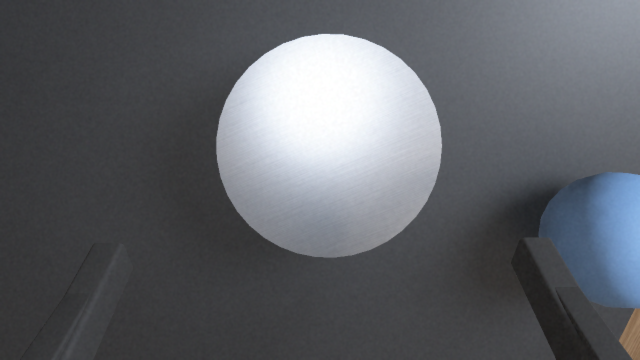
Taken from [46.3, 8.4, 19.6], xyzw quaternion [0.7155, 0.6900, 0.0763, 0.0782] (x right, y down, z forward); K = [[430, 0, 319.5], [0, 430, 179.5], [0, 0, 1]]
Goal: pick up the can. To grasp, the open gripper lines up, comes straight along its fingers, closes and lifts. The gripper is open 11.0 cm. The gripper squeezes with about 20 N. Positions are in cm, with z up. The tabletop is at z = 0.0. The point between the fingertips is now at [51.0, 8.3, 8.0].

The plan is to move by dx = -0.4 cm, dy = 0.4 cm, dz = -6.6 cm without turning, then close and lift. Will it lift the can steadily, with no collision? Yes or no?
Yes

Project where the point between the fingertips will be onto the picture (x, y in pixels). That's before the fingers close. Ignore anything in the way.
[330, 186]

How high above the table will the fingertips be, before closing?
1.4 cm

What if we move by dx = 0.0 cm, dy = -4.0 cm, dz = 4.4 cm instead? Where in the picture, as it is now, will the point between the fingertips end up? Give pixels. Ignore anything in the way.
[108, 353]

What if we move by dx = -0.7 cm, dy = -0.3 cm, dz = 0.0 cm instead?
[311, 229]

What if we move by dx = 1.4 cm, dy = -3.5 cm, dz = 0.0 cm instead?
[203, 303]

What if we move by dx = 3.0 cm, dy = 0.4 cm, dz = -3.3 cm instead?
[334, 293]

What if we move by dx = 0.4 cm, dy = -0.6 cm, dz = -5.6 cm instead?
[308, 211]

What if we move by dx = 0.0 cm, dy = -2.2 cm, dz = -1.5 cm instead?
[254, 237]

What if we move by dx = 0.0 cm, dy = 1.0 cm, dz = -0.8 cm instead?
[355, 241]

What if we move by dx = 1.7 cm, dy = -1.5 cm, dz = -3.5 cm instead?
[281, 261]
